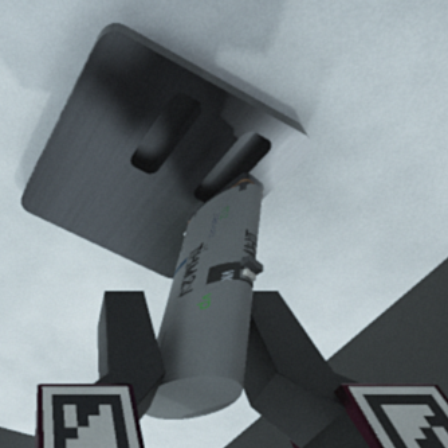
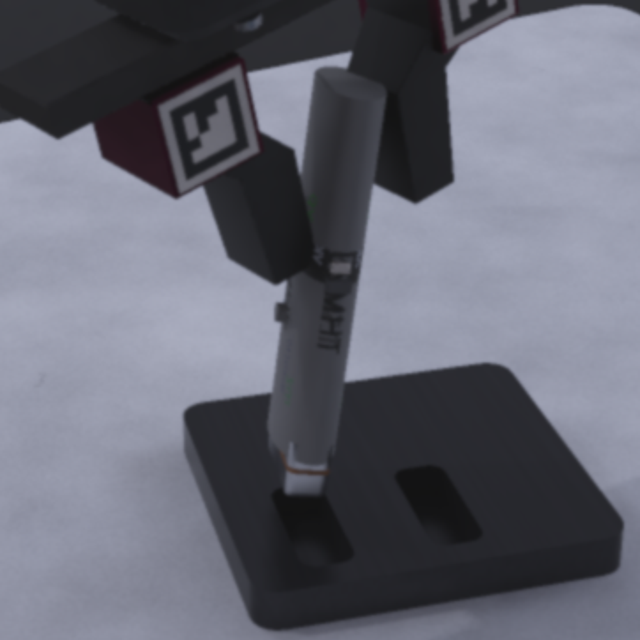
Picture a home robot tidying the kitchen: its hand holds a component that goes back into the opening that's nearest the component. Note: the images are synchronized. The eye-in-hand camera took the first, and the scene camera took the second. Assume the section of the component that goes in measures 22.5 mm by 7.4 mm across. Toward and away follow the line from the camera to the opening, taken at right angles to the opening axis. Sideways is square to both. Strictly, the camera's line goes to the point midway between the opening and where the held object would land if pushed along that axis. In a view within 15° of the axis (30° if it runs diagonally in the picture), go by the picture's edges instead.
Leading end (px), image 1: [224, 201]
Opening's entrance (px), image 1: [230, 171]
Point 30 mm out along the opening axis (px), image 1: [246, 232]
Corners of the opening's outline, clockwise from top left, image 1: [248, 128], [276, 143], [215, 208], [190, 195]
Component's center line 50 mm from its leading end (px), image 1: [199, 326]
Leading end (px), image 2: [296, 470]
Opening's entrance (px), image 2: [311, 523]
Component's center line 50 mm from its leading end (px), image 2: [333, 197]
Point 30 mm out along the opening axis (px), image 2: [311, 375]
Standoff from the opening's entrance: 0.8 cm
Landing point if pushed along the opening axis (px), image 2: [296, 507]
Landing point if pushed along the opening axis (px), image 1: [221, 187]
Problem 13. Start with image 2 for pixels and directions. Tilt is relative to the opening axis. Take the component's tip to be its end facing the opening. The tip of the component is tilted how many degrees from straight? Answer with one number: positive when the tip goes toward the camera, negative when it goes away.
+9.3°
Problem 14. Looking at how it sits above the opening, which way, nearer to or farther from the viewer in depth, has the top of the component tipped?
Away from the viewer
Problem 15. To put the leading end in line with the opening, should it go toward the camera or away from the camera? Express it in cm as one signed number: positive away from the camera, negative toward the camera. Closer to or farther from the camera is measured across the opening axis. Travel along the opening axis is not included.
-0.5
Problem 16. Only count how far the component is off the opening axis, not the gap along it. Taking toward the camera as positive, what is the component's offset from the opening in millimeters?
-5 mm
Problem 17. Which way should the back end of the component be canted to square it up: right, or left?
It should be canted left.
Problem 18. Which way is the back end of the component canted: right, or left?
It's canted right.
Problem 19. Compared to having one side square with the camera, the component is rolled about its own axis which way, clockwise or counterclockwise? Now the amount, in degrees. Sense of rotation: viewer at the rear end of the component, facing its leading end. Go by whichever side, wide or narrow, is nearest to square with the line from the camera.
Counterclockwise, 12.2 degrees
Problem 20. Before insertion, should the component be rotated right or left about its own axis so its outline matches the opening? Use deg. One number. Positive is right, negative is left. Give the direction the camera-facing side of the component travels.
6.6
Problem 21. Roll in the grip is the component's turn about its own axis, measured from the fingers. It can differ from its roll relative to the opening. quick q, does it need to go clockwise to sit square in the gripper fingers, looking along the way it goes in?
no
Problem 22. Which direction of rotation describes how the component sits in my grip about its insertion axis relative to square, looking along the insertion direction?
Clockwise
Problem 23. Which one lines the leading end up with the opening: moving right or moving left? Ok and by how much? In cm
Right, 0.3 cm
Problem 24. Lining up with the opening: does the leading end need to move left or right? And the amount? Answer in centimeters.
Right, 0.3 cm
